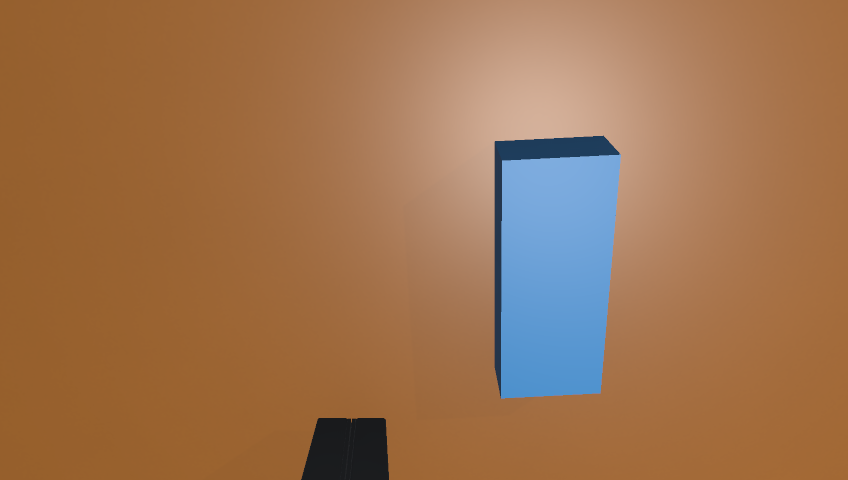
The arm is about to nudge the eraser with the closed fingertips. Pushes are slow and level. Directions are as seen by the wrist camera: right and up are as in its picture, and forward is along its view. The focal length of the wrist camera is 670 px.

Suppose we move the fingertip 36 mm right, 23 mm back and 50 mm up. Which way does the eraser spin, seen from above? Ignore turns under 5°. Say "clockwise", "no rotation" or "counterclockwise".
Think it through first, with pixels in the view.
The push goes from (352, 443) to (537, 206).
In the view, it goes mostly up.
The center of mass is at (549, 273).
The push's line passes left of the center of mass.
Pushing up, left of the center of mass, turns it clockwise.
Answer: clockwise

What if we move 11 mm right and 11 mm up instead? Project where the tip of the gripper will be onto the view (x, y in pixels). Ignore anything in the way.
(401, 393)

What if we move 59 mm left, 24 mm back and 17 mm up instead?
(10, 391)
